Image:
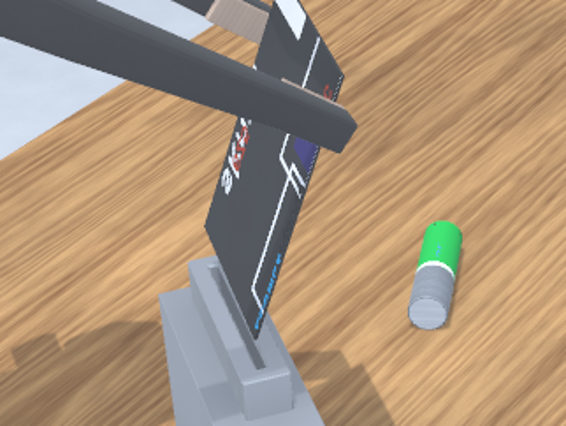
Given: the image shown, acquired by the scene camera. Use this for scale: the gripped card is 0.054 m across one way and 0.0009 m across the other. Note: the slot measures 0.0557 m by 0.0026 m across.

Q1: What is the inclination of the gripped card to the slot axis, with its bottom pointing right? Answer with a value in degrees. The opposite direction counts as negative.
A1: -20
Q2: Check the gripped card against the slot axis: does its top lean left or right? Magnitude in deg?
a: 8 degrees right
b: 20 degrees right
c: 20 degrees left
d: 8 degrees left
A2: b
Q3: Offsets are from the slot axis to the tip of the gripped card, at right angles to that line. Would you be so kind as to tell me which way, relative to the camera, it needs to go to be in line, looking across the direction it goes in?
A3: Away from the camera
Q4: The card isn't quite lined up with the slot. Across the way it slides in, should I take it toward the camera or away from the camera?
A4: away
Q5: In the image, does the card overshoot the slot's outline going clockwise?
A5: No.
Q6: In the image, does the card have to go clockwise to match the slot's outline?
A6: Yes.
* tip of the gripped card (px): (229, 281)
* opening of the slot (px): (236, 314)
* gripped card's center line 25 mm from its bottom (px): (252, 210)
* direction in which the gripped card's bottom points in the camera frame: [-0.31, 0.85, 0.43]
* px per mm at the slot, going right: 3.5
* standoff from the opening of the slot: 12.5 mm
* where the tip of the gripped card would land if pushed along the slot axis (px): (233, 317)
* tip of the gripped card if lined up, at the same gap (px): (232, 278)
